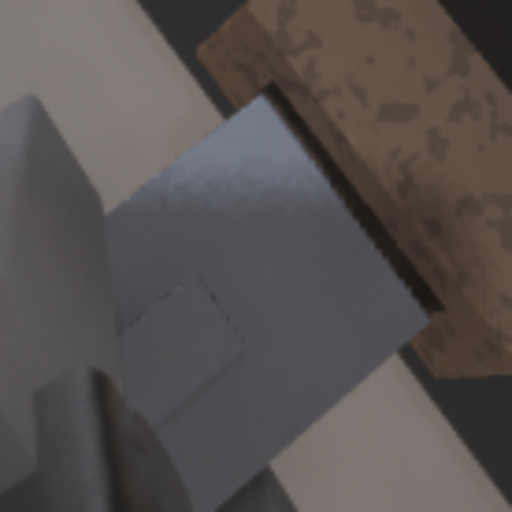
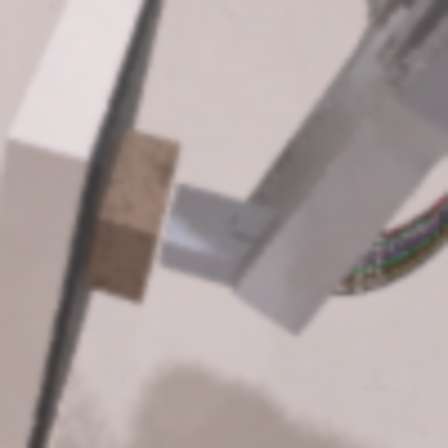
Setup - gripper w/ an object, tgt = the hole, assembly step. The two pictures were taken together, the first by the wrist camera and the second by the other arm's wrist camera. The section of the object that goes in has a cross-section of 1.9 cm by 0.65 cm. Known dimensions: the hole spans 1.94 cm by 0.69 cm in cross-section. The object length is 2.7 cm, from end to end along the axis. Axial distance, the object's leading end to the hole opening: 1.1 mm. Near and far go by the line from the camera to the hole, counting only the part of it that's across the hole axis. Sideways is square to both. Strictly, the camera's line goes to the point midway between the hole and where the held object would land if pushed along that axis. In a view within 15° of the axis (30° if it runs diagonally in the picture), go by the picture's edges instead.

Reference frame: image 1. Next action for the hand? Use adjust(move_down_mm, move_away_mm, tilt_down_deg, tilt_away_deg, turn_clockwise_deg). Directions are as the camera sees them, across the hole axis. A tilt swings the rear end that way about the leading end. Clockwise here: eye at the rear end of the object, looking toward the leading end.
adjust(-0.1, -0.2, 0, 0, 0)

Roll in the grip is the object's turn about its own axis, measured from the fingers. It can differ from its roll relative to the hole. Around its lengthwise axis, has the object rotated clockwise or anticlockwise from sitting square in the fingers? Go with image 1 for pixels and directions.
Anticlockwise
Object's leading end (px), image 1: (333, 208)
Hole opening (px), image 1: (344, 198)
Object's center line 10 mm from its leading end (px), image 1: (229, 294)
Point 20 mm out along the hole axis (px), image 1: (131, 373)
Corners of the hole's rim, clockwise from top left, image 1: (250, 96), (273, 79), (447, 310), (414, 315)
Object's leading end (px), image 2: (167, 222)
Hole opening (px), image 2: (162, 221)
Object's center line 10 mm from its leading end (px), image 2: (217, 236)
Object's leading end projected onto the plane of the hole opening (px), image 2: (162, 221)
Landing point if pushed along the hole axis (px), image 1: (344, 199)
